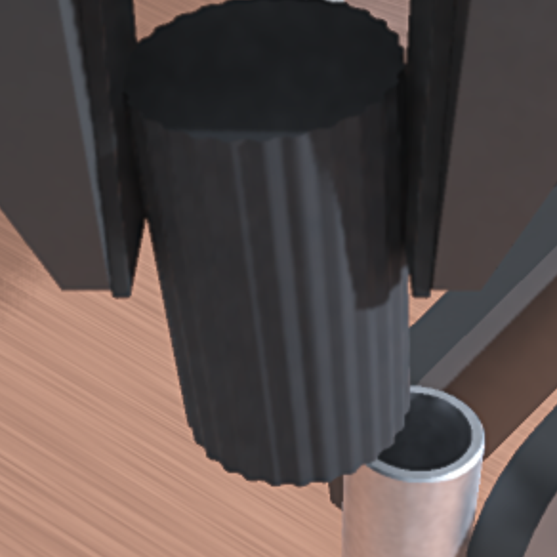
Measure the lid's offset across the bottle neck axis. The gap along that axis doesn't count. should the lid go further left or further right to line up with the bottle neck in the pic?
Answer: further right

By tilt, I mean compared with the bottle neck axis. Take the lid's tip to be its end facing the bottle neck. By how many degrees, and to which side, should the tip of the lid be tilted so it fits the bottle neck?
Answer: 4° to the left

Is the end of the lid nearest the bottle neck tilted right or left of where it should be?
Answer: right

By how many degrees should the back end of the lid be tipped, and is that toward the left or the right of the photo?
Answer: 4°, toward the right.

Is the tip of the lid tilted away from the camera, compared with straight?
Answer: Yes

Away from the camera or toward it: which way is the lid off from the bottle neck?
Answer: toward

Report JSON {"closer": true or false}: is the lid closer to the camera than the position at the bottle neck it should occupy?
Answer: {"closer": true}
